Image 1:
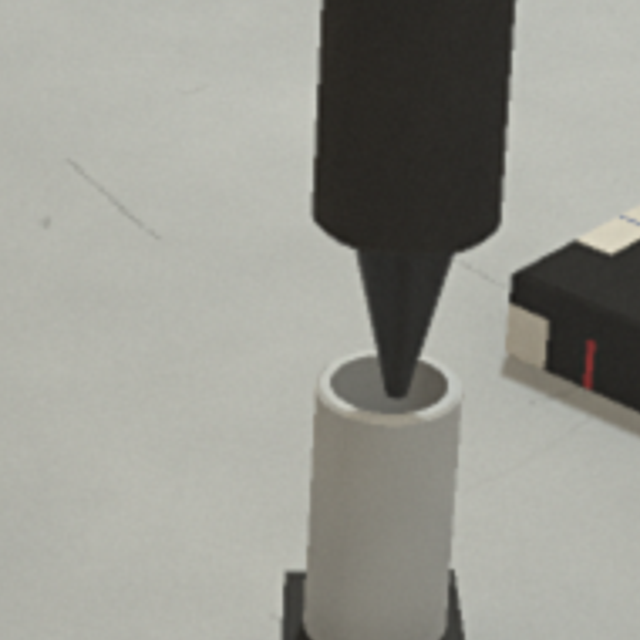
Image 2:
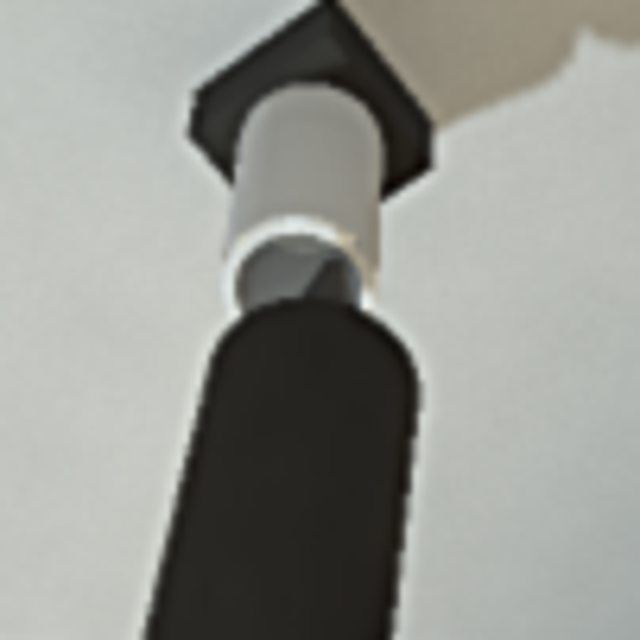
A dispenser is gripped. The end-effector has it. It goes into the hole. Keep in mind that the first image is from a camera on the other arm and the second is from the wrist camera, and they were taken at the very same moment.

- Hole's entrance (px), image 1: (389, 383)
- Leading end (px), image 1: (396, 393)
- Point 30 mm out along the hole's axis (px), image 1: (407, 95)
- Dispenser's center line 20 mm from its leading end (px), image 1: (407, 194)
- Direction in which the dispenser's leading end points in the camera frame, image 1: [-0.08, 0.96, 0.27]
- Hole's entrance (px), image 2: (298, 290)
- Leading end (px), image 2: (334, 269)
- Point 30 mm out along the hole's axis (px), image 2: (280, 486)
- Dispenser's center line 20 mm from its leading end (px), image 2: (310, 404)
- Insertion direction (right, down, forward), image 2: [0.06, -0.64, 0.77]
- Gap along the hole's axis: 1.4 mm
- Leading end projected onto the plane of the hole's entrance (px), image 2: (334, 262)
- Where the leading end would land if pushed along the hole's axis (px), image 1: (395, 406)
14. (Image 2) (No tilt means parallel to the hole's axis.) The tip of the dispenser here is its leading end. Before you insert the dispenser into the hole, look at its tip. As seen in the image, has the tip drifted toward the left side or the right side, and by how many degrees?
The right side, 3 degrees
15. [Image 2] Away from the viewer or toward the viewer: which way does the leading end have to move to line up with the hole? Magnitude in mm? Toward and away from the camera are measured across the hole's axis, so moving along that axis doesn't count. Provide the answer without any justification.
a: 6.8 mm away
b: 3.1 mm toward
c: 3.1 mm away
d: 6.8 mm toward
c
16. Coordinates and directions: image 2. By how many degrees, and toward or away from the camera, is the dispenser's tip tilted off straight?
3 degrees, toward the camera.
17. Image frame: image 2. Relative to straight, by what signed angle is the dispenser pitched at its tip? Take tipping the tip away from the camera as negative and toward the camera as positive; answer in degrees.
+3°
